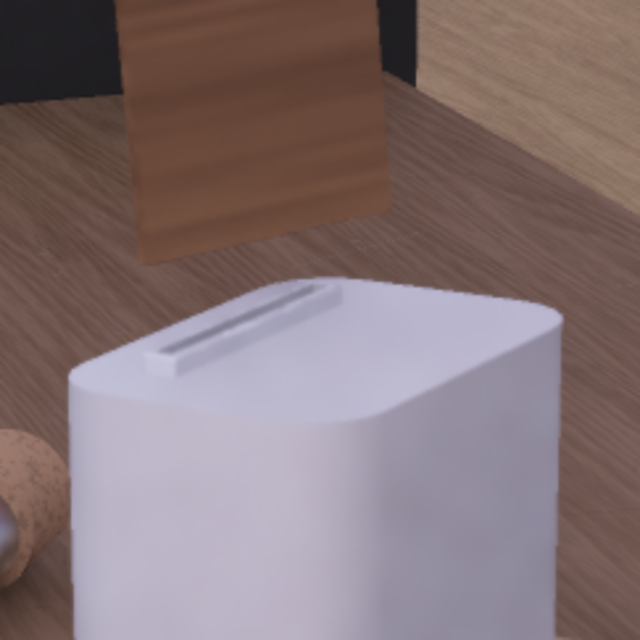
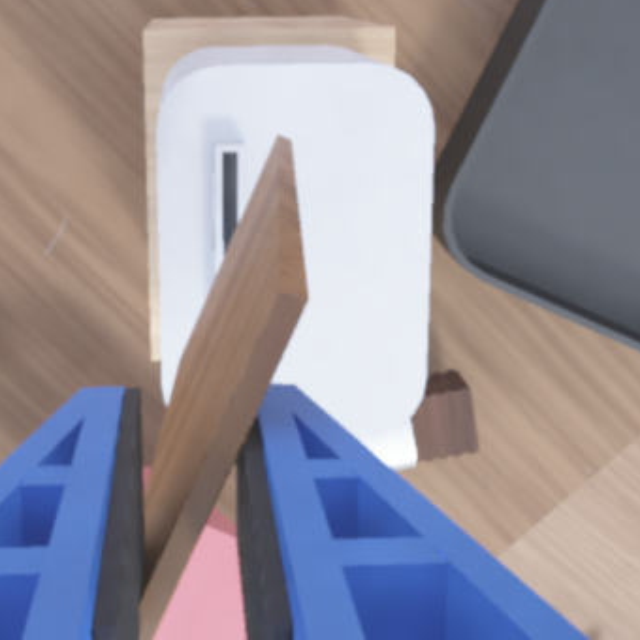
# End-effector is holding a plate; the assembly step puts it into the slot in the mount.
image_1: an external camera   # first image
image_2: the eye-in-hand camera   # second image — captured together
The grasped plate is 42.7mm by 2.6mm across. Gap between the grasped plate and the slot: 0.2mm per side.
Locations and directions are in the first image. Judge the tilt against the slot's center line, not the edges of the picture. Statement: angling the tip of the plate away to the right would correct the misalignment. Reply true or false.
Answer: false

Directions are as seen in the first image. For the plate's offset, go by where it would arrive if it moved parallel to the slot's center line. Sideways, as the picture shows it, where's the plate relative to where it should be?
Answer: Too far right

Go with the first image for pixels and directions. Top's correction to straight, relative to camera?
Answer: 3° toward the camera.

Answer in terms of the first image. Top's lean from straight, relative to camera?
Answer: 3° away from the camera.

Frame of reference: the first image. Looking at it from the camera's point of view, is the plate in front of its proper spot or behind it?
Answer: behind

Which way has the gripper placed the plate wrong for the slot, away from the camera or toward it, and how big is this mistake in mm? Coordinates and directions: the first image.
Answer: Away from the camera, 5.1 mm.

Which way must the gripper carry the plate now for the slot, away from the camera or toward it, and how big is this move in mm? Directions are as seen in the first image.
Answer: Toward the camera, 5.1 mm.
